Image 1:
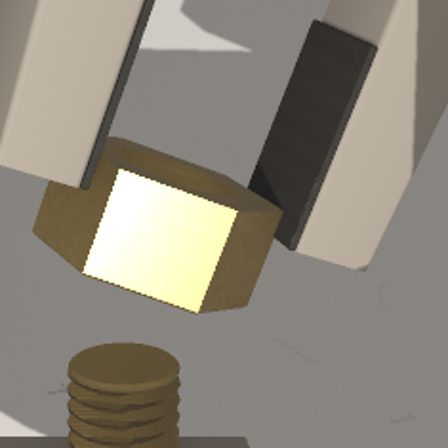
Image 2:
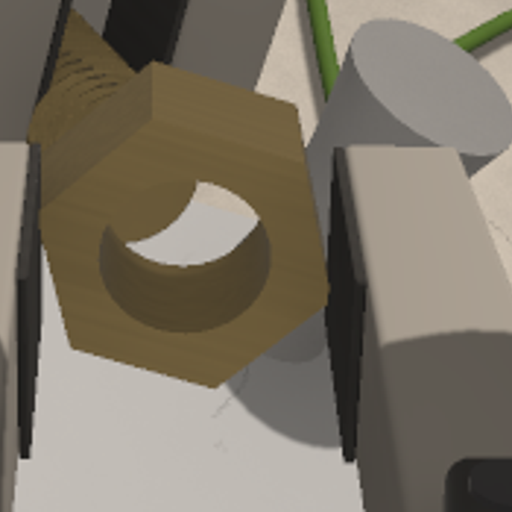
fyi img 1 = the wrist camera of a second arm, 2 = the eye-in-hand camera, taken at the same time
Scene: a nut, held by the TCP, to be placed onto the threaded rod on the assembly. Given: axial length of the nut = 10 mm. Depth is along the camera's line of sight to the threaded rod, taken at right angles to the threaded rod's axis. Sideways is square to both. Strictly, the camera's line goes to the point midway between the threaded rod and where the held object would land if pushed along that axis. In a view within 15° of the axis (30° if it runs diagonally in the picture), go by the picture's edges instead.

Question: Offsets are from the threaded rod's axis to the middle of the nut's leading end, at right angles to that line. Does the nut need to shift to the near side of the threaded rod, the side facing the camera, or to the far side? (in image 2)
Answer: far
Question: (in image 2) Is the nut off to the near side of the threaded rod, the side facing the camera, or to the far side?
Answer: near
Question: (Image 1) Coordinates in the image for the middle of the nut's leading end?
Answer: (139, 271)
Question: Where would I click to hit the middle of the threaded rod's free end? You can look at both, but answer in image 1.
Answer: (123, 362)
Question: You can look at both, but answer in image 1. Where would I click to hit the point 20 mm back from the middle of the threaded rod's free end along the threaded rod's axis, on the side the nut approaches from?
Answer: (125, 173)
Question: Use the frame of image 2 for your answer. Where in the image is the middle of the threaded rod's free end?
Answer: (134, 180)
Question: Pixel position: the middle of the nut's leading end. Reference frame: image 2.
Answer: (183, 193)
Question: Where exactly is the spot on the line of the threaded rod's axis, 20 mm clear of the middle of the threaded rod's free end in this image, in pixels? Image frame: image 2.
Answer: (228, 292)
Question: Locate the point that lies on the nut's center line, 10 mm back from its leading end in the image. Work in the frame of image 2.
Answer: (184, 256)
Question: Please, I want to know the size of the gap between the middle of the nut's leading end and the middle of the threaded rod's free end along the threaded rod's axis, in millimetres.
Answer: 11.4 mm
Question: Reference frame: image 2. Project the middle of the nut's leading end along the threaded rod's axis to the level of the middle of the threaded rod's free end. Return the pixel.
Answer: (131, 133)
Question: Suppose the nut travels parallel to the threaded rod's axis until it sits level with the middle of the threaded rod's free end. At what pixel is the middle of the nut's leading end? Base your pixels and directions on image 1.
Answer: (137, 378)
